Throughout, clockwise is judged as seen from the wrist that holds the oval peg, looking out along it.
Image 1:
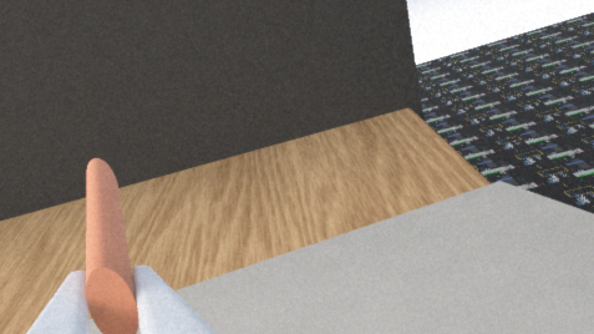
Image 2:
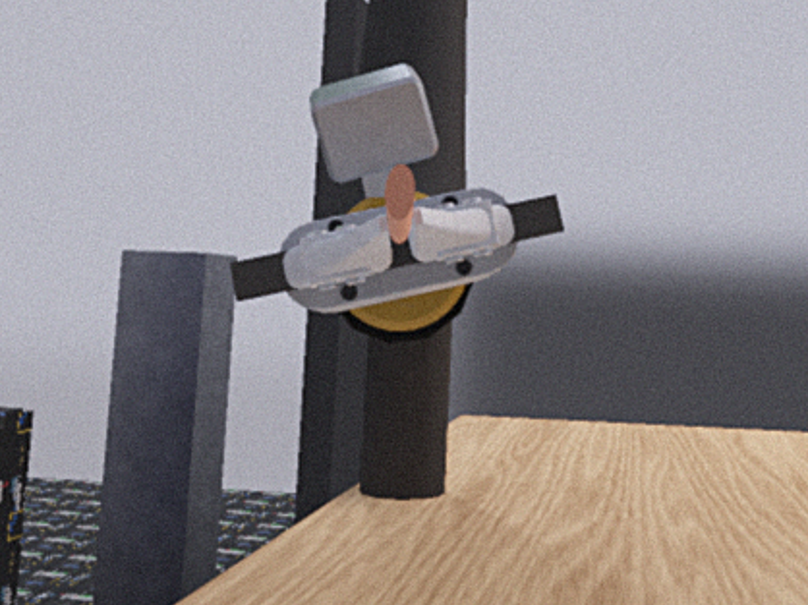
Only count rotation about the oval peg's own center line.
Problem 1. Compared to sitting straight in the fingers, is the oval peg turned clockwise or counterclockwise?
Counterclockwise

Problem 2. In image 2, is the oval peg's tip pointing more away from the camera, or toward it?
Toward
